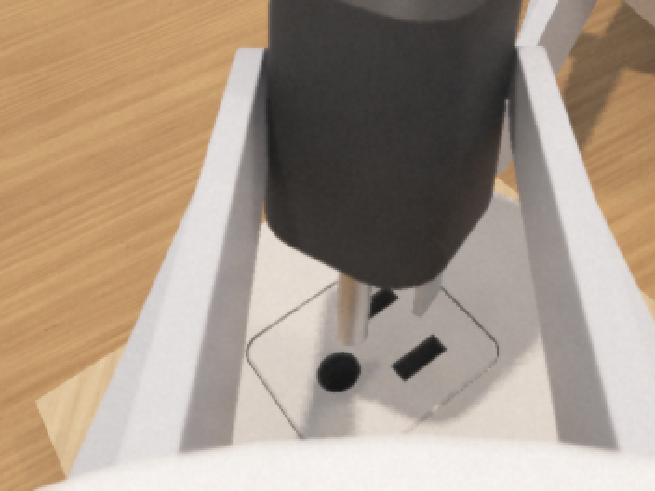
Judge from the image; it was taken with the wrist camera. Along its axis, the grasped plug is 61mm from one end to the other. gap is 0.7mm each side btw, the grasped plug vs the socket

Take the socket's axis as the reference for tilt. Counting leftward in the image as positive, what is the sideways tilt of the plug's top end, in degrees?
-13°

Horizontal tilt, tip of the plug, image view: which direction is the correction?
Right

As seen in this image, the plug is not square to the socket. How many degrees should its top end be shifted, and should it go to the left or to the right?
13 degrees, to the left

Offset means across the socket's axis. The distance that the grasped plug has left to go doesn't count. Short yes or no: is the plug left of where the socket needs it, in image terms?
No

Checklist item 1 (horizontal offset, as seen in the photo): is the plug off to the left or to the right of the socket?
Right

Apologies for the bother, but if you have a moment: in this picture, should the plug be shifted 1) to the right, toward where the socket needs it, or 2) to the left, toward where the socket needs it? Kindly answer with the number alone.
2

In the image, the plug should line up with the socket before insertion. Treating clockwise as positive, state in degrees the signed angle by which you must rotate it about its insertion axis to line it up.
+25°

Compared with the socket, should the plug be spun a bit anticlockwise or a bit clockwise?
clockwise

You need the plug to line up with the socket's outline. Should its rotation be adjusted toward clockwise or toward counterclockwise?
It should be adjusted toward clockwise.

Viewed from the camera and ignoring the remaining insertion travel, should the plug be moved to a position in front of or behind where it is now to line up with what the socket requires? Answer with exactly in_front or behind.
behind

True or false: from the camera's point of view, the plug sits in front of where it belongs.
True

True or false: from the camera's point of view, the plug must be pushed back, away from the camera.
True

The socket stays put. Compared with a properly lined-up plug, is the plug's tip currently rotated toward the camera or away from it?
The tip is rotated 2° toward the camera.

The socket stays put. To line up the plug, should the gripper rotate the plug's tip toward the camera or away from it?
Rotate the tip 2° away from the camera.
